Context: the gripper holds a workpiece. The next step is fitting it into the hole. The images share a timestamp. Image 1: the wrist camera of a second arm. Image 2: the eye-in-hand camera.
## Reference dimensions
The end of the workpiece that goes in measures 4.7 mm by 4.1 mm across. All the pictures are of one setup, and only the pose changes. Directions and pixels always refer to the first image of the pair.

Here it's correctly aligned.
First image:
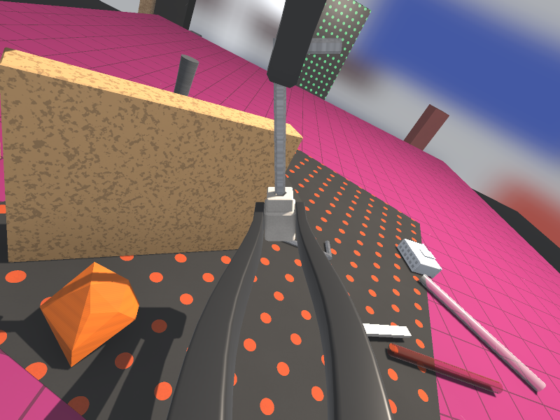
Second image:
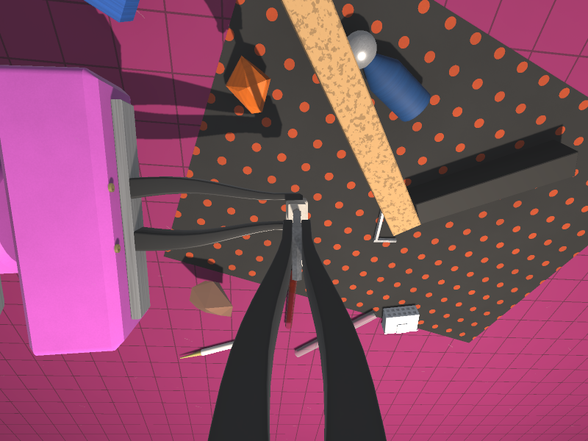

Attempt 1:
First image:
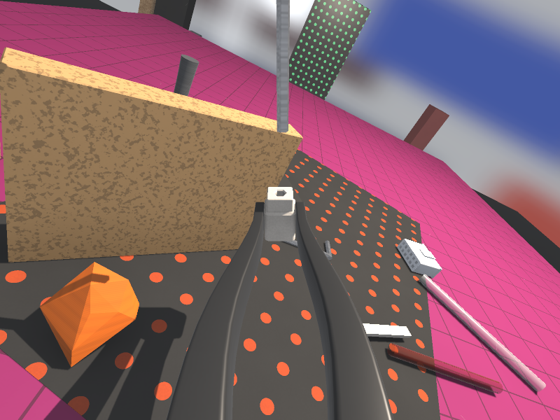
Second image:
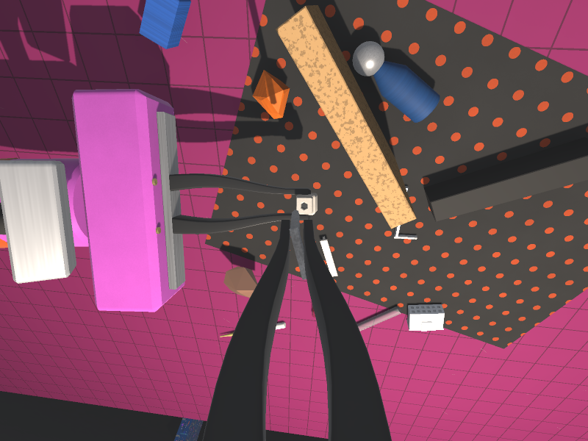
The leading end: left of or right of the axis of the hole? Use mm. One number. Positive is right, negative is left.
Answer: 1.0
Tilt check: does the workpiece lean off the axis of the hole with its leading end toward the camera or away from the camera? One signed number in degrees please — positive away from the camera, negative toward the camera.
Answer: -10
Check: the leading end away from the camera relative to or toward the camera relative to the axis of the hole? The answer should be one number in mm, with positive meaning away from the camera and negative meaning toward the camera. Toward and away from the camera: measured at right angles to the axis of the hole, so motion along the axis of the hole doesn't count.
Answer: -0.8
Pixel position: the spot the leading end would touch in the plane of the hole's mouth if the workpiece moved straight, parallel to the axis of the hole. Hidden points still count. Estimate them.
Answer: (282, 193)

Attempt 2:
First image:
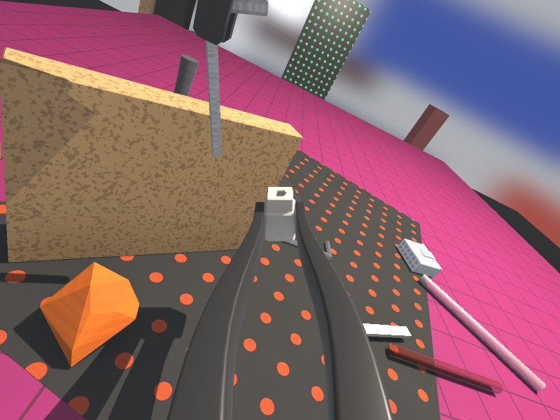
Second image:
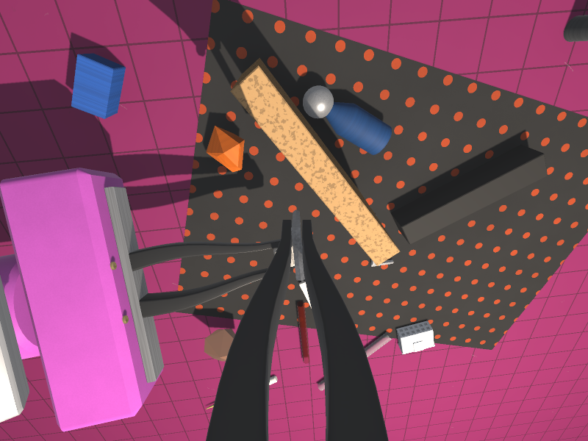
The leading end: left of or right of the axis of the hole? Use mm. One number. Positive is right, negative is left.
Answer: -27.6
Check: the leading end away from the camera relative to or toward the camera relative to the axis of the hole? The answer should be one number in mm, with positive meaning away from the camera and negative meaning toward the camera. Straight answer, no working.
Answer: 16.9
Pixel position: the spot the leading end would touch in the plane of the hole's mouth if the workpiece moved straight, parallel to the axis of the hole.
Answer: (220, 177)
